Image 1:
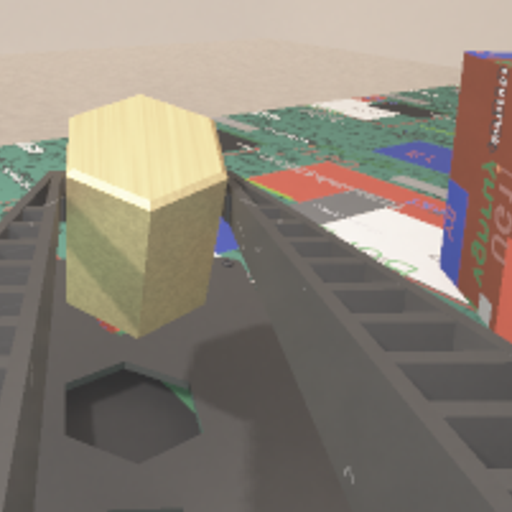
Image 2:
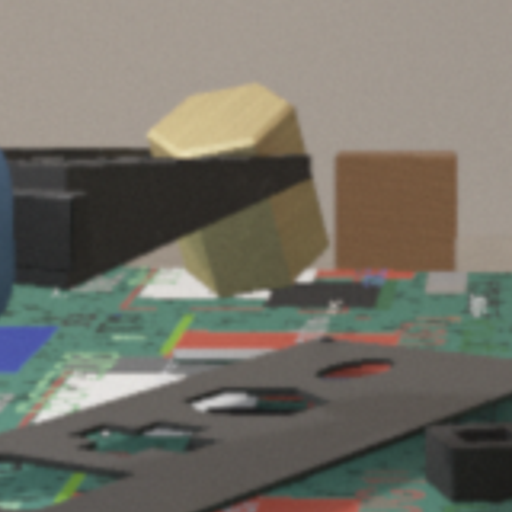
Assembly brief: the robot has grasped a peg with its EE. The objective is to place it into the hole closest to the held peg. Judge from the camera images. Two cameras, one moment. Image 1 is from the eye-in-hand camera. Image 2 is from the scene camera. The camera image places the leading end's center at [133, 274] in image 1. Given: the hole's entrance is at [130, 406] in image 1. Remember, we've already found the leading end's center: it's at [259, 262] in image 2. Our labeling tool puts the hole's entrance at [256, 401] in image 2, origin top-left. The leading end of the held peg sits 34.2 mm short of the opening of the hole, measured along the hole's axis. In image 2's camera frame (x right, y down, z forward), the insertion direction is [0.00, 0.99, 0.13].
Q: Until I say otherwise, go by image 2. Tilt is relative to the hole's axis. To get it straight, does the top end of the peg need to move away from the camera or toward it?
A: Away

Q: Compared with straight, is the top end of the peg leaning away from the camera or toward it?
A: Toward

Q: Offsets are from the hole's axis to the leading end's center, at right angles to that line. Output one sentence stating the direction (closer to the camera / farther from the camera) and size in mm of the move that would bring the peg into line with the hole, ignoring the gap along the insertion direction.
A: Move it 1.4 mm closer to the camera.

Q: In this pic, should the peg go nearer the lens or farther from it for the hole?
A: Nearer

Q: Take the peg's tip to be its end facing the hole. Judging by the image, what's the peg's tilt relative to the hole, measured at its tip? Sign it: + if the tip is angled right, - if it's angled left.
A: 13°

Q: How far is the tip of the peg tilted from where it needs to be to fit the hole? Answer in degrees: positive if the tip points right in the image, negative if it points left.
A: +13°
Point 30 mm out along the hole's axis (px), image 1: [134, 293]
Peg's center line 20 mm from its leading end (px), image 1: [138, 214]
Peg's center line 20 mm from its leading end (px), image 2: [239, 192]
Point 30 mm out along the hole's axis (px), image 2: [255, 280]
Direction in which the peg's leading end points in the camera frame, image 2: [0.24, 0.86, 0.45]
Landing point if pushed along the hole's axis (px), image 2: [259, 399]
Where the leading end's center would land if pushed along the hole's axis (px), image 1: [129, 402]
